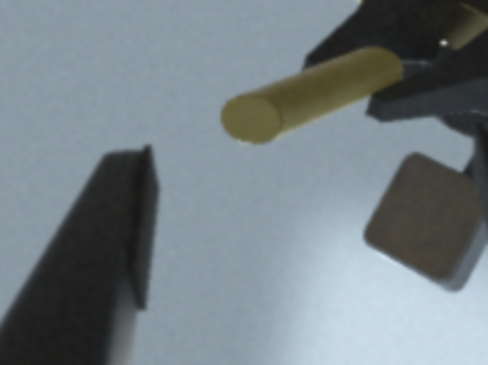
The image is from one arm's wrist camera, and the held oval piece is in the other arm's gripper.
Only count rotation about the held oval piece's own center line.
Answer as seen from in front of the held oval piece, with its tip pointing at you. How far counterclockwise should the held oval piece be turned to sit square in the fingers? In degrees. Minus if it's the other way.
-30
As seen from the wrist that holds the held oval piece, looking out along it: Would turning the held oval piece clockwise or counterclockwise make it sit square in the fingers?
Counterclockwise
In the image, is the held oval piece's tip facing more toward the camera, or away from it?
Toward
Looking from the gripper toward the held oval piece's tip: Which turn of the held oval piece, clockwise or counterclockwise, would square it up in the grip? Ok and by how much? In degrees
Counterclockwise, 30°
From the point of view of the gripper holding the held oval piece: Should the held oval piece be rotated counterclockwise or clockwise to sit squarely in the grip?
Counterclockwise
